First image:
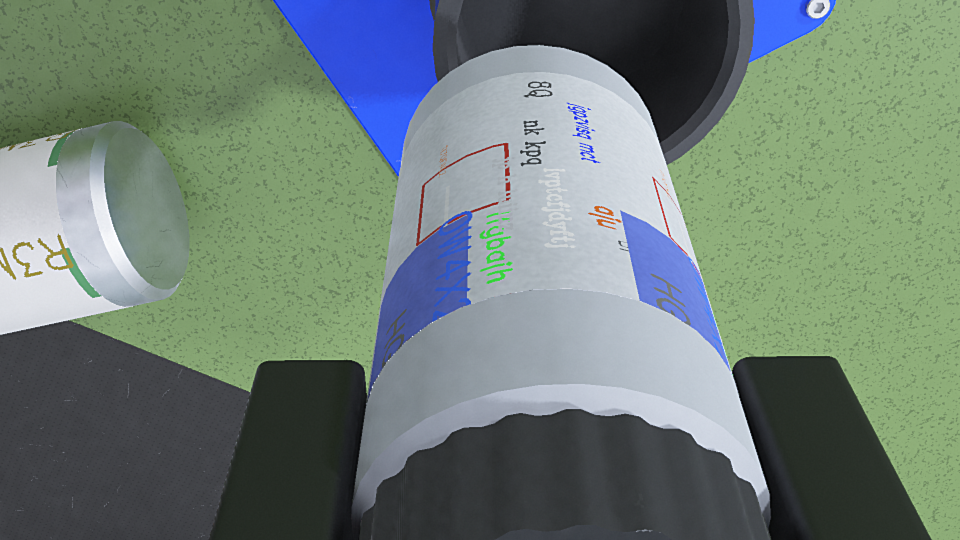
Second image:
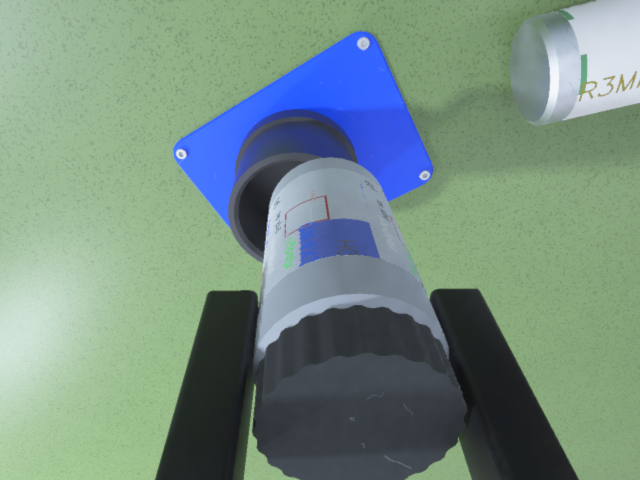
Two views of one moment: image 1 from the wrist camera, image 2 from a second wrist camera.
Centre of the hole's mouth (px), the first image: [592, 48]
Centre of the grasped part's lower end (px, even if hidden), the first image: [529, 159]
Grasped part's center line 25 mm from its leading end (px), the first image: [536, 247]
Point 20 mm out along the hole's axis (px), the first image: [608, 95]
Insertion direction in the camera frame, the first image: [-0.02, -0.56, 0.83]
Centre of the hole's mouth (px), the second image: [296, 217]
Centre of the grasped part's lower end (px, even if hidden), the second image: [327, 210]
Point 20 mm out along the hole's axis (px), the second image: [295, 244]
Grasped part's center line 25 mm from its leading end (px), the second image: [332, 247]
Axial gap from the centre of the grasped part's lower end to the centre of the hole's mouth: 17.2 mm
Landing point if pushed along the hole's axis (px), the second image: [325, 189]
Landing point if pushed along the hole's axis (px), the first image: [523, 114]
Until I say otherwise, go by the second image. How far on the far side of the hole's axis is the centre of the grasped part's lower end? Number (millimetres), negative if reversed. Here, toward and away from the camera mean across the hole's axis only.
-12.2
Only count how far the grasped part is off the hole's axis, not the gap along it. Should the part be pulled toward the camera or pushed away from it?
pushed
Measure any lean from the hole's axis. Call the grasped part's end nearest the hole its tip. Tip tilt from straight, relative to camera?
2.4° away from the camera.
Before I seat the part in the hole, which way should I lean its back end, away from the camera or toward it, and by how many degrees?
Away from the camera, by 2.4 degrees.
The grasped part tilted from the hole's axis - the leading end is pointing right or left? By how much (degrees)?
1.2 degrees left
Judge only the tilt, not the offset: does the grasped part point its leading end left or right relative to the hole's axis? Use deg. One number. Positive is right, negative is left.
-1.2
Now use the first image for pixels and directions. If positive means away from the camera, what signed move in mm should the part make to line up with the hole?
-9.3 mm
